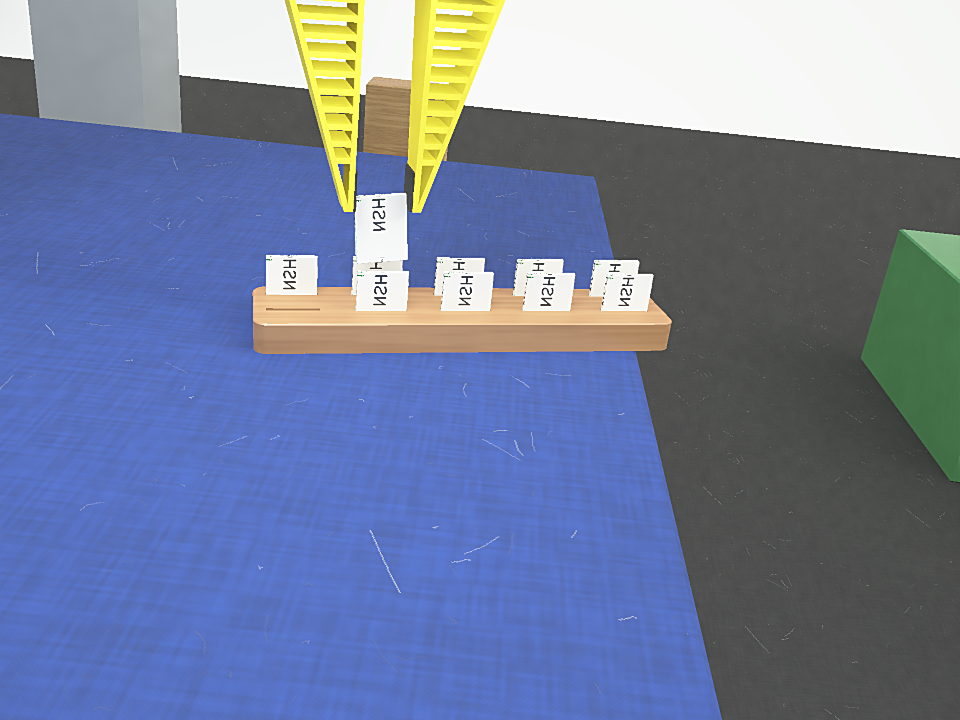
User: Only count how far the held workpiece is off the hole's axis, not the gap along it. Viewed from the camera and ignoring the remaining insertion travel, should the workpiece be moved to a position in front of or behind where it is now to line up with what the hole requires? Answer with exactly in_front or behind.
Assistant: in_front
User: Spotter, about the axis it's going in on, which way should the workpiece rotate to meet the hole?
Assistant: Clockwise
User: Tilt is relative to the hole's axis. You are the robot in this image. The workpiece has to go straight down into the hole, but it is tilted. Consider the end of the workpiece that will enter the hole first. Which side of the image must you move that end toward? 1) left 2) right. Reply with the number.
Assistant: 1
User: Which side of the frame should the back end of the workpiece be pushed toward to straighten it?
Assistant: Right
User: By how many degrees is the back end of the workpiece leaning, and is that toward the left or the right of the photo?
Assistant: 4.2°, toward the left.
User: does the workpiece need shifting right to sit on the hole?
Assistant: no
